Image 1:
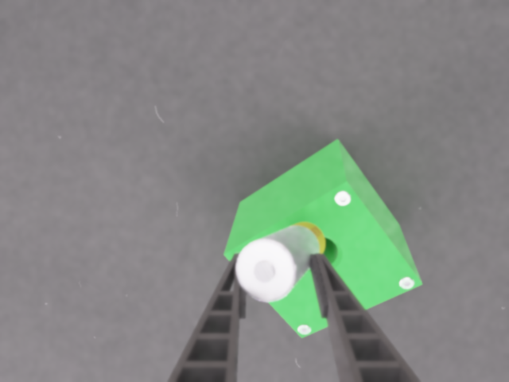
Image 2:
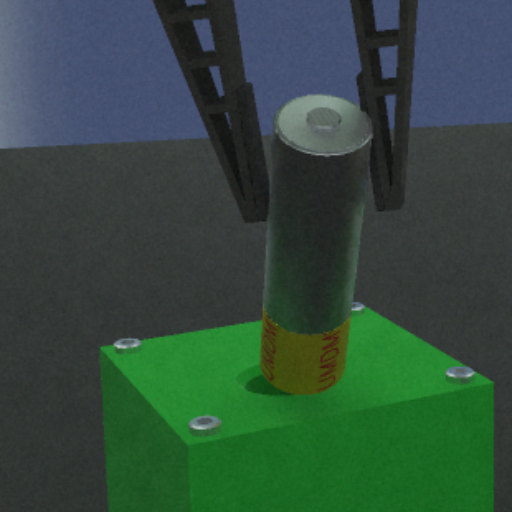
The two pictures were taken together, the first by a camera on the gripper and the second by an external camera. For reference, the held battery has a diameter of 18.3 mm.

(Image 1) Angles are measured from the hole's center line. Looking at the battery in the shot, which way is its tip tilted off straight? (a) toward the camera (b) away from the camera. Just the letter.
b
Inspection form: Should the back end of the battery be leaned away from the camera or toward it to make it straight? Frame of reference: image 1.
The back end should be leaned 27° away from the camera.
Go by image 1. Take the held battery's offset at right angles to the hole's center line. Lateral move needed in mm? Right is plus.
6.2 mm
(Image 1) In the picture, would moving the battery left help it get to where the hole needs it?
No
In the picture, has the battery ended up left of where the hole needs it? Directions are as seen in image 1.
Yes
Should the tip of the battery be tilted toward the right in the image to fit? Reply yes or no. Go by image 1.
no
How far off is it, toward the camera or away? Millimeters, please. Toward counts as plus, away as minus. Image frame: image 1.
+12.9 mm
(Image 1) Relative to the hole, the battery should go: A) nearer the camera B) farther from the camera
B
